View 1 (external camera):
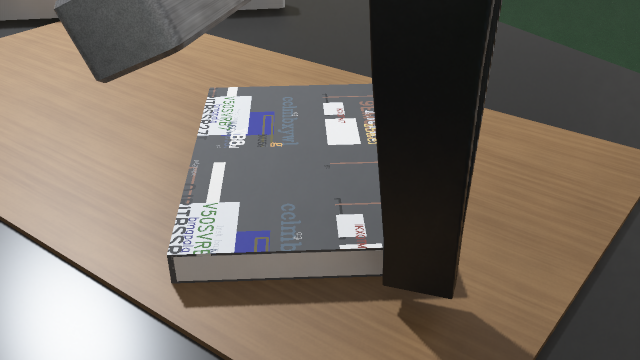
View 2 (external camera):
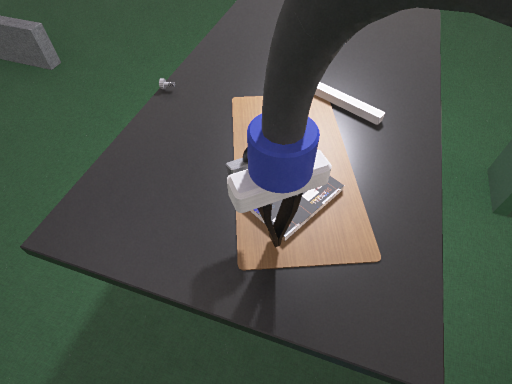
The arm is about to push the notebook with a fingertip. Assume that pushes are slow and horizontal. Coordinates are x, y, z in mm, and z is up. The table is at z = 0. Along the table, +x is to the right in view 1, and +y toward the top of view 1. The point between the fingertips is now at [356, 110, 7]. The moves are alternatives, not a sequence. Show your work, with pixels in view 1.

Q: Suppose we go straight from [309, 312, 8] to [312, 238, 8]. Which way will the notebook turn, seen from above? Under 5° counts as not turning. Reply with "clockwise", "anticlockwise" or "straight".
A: Center of mass: [300, 162]
Path: [296, 63] to [298, 117]
The line of the push goes through the center of mass.
That leaves almost no lever to turn it.
Answer: straight

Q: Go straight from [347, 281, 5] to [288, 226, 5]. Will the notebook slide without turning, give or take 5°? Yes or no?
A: Center of mass: [300, 162]
Path: [362, 87] to [246, 133]
Looking along the push, its line passes 41 mm right of the center of mass.
Pushing on the right turns it counterclockwise.
Answer: No

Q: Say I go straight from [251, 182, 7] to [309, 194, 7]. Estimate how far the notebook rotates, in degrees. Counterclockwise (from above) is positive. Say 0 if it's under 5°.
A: Center of mass: [300, 162]
Path: [152, 176] to [287, 163]
The line of the push goes through the center of mass.
That leaves almost no lever to turn it.
Answer: 0

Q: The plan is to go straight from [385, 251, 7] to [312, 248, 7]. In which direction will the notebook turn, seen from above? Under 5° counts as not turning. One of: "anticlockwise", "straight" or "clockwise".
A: Center of mass: [300, 162]
Path: [439, 107] to [298, 111]
Looking along the push, its line passes 53 mm right of the center of mass.
Pushing on the right turns it counterclockwise.
Answer: anticlockwise

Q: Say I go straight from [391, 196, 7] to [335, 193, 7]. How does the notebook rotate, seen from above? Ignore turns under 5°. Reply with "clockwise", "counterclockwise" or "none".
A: Center of mass: [300, 162]
Path: [472, 158] to [347, 161]
Looking along the push, its line passes 2 mm left of the center of mass.
That leaves almost no lever to turn it.
Answer: none

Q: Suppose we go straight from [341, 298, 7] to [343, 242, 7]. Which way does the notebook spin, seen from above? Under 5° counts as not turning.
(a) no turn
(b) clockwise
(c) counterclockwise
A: Center of mass: [300, 162]
Path: [350, 74] to [360, 115]
Looking along the push, its line passes 31 mm left of the center of mass.
Pushing on the left turns it clockwise.
Answer: b
